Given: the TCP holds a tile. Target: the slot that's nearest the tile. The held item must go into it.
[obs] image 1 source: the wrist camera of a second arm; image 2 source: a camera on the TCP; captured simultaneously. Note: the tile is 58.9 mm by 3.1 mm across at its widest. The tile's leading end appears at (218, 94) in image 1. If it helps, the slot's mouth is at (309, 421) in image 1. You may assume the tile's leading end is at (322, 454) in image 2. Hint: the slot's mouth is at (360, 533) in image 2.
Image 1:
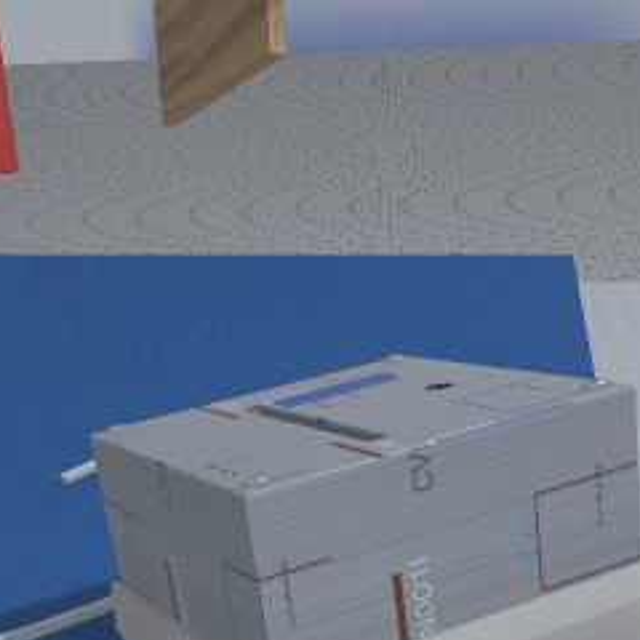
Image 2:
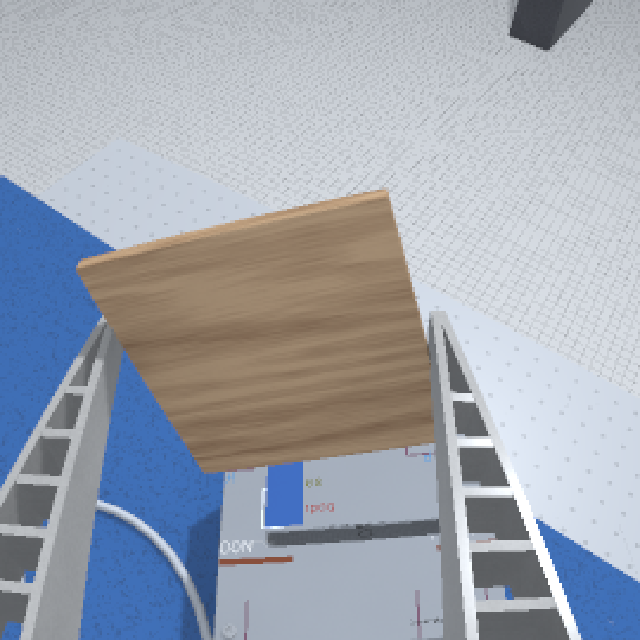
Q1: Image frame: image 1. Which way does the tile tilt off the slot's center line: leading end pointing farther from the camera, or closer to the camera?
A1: Closer
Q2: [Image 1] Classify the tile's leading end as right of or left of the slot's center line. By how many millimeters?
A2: Left, 9 mm
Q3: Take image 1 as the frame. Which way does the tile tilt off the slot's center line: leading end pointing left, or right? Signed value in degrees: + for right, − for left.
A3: -5
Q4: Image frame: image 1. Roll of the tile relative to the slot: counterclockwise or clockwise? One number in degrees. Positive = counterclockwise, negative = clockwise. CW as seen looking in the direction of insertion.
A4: -1
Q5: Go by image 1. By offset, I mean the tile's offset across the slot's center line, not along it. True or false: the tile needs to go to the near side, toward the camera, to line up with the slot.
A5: False
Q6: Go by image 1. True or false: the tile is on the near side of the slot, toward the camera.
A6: True
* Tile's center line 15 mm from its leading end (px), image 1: (212, 13)
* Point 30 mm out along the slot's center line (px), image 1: (289, 283)
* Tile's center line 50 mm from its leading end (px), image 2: (246, 289)
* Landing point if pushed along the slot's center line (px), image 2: (359, 559)
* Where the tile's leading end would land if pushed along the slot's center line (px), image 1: (271, 430)
